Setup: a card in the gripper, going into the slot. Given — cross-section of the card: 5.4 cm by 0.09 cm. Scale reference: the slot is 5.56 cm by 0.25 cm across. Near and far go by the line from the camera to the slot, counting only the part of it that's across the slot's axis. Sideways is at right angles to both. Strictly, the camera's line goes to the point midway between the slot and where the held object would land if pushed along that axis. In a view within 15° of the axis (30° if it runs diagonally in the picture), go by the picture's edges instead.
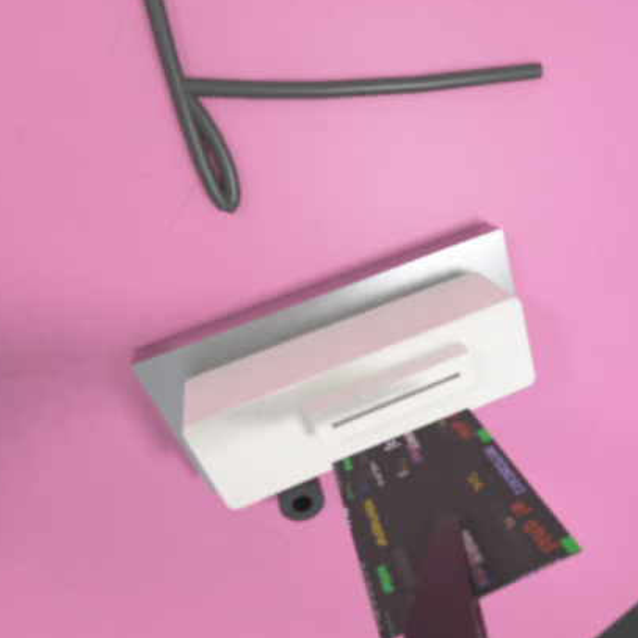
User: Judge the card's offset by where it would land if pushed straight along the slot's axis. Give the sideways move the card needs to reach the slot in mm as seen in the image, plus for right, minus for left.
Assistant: +5.4 mm

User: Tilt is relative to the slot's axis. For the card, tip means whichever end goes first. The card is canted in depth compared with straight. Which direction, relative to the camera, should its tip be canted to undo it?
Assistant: Toward the camera

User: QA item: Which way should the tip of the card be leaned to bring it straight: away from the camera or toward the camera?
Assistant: The tip should be leaned 3° toward the camera.

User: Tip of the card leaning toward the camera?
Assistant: No
